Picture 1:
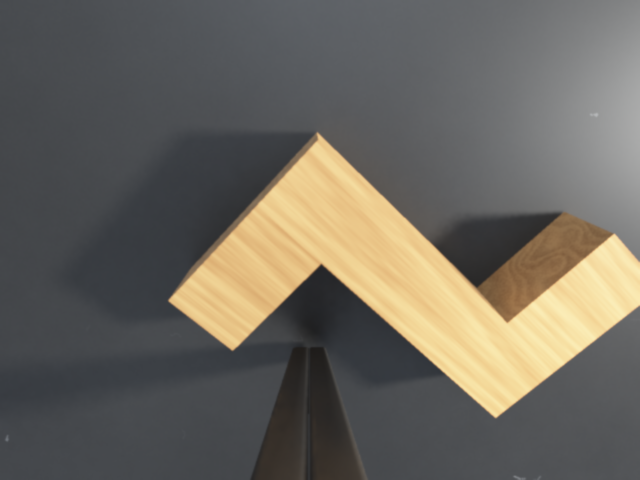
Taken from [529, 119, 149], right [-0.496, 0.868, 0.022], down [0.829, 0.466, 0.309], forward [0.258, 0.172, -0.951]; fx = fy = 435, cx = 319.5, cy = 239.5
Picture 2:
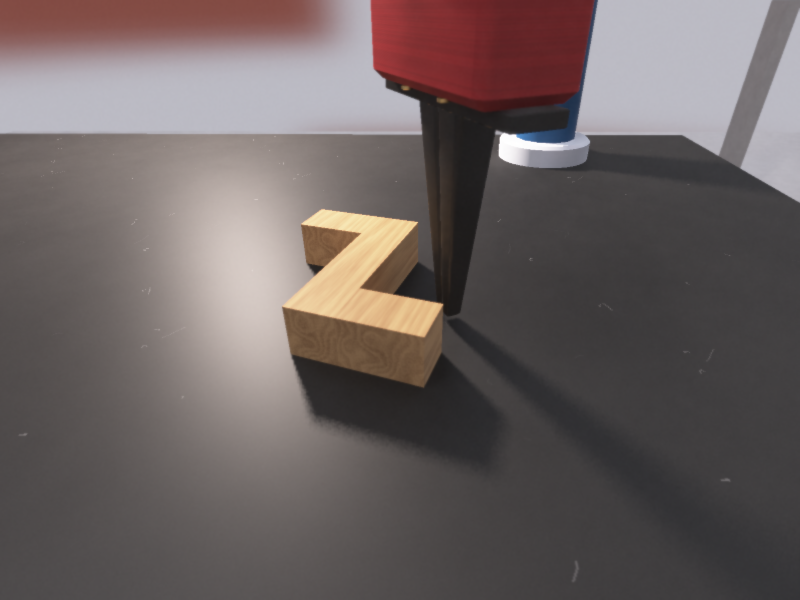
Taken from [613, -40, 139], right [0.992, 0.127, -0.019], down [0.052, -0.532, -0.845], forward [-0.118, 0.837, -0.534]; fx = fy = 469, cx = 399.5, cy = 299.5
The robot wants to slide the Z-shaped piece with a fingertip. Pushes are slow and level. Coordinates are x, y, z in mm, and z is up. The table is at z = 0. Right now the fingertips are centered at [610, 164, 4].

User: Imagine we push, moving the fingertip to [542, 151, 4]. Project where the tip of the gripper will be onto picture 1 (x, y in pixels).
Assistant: [374, 183]

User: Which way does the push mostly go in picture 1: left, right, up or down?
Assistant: up

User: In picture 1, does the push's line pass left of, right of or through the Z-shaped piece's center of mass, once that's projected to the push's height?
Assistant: Left of it

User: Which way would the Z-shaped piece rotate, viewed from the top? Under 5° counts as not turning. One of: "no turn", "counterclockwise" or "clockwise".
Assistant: clockwise

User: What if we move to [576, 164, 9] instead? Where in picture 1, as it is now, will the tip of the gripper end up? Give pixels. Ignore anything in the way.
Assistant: [356, 287]

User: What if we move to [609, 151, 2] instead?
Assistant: [280, 333]
